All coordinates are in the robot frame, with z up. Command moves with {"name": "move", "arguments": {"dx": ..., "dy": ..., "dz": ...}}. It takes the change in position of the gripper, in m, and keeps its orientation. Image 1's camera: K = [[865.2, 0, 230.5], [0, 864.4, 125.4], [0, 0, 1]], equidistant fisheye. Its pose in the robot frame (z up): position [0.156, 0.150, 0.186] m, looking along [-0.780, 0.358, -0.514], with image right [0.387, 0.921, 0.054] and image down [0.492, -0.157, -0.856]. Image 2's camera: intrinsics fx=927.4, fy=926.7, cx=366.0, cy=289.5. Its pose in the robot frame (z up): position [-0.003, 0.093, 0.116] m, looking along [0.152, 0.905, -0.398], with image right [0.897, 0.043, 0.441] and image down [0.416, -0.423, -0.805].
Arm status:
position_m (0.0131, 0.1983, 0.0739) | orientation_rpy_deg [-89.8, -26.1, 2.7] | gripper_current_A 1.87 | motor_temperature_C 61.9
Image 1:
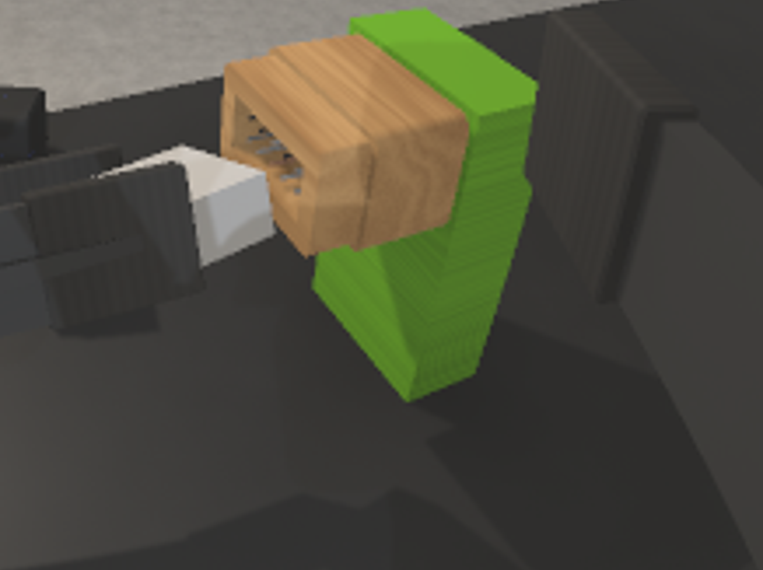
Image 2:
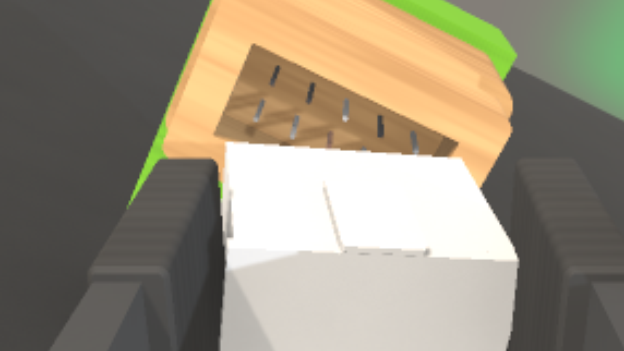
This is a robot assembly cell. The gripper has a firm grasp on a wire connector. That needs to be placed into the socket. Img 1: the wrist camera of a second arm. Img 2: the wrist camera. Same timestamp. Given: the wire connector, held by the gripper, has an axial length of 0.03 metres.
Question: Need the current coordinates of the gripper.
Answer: (0.0131, 0.1983, 0.0739)
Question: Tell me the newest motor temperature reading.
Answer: 61.9 C
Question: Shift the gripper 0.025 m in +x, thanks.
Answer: {"name": "move", "arguments": {"dx": 0.0250, "dy": 0.0000, "dz": 0.0000}}
